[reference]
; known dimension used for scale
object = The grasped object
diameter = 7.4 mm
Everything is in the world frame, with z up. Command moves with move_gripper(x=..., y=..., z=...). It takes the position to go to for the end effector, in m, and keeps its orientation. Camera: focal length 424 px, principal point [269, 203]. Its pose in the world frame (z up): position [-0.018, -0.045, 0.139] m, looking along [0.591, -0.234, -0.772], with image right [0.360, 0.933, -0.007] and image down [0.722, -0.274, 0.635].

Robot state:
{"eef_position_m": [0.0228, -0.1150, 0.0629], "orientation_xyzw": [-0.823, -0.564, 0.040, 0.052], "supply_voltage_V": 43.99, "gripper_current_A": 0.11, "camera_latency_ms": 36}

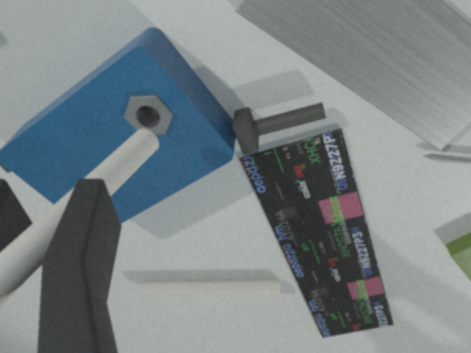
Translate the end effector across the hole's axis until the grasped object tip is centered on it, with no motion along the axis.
move_gripper(x=0.0216, y=-0.1176, z=0.0629)
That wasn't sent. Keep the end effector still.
move_gripper(x=0.0228, y=-0.1150, z=0.0629)
